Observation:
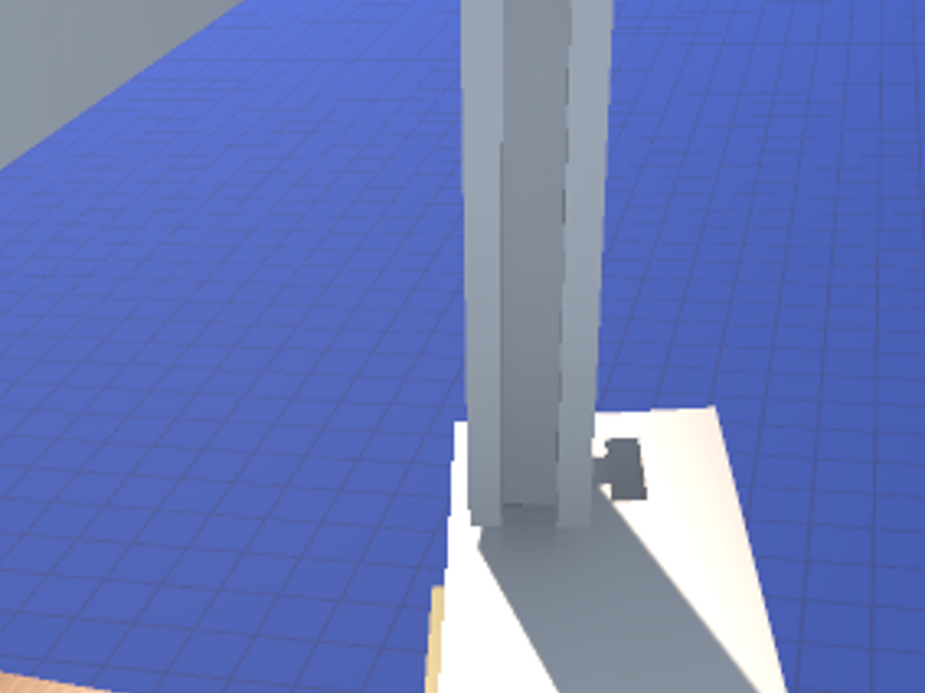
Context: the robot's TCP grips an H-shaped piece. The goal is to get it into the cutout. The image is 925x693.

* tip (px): (529, 491)
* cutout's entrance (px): (584, 470)
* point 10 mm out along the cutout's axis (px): (580, 389)
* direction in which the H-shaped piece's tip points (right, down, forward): [0.00, 0.84, 0.55]
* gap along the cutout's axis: 1.4 mm
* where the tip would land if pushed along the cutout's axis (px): (530, 502)
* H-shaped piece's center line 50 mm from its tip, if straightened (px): (496, 24)
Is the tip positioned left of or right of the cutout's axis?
left
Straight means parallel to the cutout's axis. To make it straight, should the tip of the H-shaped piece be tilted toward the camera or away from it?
The tip should be tilted 9° toward the camera.
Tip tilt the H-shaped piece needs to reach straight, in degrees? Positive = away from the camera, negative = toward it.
-9°
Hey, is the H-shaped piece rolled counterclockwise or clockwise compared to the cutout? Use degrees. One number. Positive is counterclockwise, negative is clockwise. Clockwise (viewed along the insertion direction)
-2
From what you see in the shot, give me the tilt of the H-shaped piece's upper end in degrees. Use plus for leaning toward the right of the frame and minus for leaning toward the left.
4°
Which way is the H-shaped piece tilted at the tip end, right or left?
Left
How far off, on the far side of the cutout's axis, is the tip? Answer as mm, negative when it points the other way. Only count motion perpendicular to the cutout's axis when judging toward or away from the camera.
-5.6
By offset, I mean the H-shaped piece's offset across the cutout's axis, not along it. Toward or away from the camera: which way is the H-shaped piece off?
Toward the camera
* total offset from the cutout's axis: 8.2 mm
